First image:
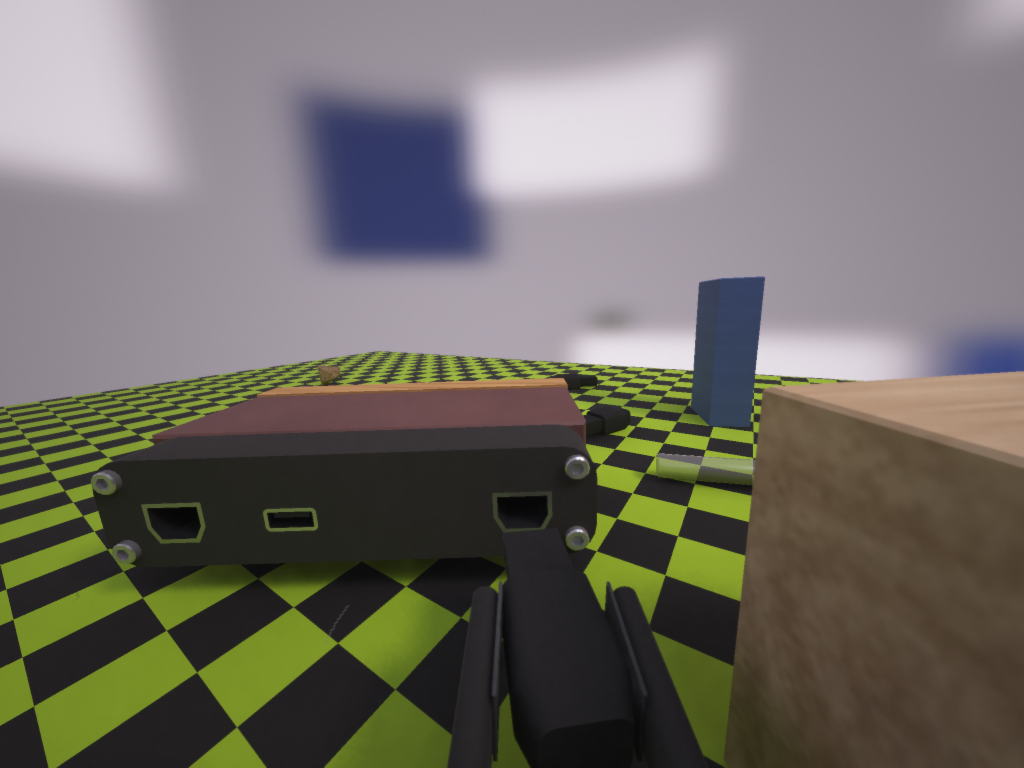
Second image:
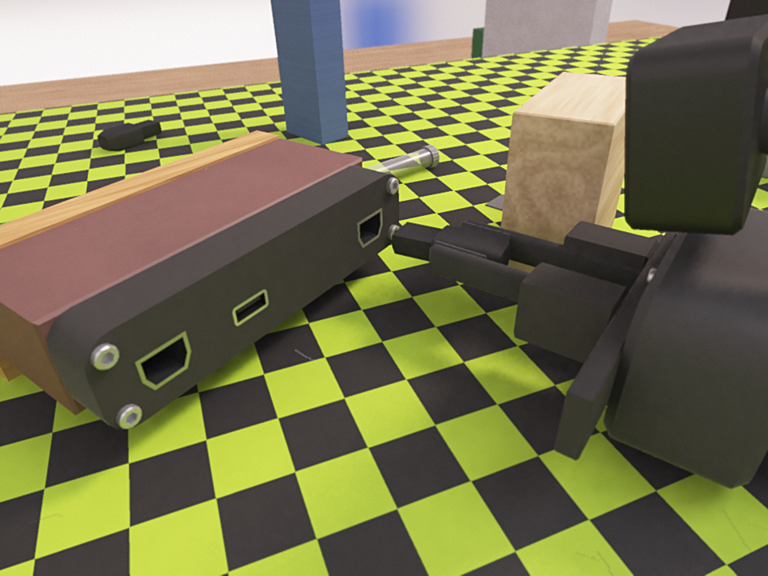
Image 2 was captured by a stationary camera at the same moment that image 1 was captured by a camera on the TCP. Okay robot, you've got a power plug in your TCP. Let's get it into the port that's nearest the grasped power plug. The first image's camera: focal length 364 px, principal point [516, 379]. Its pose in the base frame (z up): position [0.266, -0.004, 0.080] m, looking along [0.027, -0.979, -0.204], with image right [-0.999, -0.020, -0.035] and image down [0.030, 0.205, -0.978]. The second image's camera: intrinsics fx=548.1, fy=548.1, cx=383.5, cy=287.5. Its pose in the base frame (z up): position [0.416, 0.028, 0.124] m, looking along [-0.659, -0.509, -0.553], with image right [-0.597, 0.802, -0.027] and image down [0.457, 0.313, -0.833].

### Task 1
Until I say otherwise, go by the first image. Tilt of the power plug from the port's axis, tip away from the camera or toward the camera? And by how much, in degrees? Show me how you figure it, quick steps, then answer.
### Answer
Tip at [530, 546]
30 mm back along its center line: [563, 669]
If it were straight, that would be at [537, 673]
The difference has a component of 1.4 px toward the camera
At about 5.26 px/mm, that's 1.4 / 5.26 = 0.3 mm
Its tail end leans asin(0.3 / 30) = 1° that way, so its tip points away from the camera
Answer: Away, 1°

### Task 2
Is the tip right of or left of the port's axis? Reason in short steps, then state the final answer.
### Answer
Tip at [530, 546], port at [522, 512]
Gap along the axis ≈ 12.6 mm
Pushed straight in, it lands at [528, 516]
Its miss has a component of 5.4 px right
Scale that way ≈ 3.72 px/mm
Offset = 5.4 / 3.72 = 1.5 mm
Answer: Right

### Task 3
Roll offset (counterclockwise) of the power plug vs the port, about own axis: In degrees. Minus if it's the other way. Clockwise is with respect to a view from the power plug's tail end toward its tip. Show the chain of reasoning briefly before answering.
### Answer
Across its tip, its midline runs from [502, 549] to [556, 544]
Matched to the port, that would run from [502, 549] to [556, 543]
So it's rolled about 2° clockwise
Answer: -2

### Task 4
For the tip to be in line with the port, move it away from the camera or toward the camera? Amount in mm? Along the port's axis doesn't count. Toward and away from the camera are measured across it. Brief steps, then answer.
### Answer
The first image: tip at [530, 546], port at [522, 512]
The second image: tip at [399, 238], port at [370, 229]
Let g be the gap along the axis, d the offset away from the first image's camera, and s the offset to the right in the first image
s ≈ 1.5 mm
In the first image it looks 7.6 mm out along the axis: 0.53 g + 0.85 d - 0.01 s = 7.6
In the second image it looks 11.6 mm out along the axis: 0.84 g + 0.3 d + 0.45 s = 11.6
Solving: g = 12.6 mm, d = 1.1 mm
Answer: Toward, 1.1 mm

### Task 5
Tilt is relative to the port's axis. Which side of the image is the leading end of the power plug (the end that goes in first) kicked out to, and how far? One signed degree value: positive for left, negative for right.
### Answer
8°
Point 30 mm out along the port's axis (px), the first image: [525, 601]
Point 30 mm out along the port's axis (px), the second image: [436, 249]
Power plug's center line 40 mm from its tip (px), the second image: [501, 260]
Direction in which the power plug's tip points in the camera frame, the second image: [-0.88, -0.23, 0.41]
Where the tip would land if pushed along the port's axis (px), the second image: [372, 230]
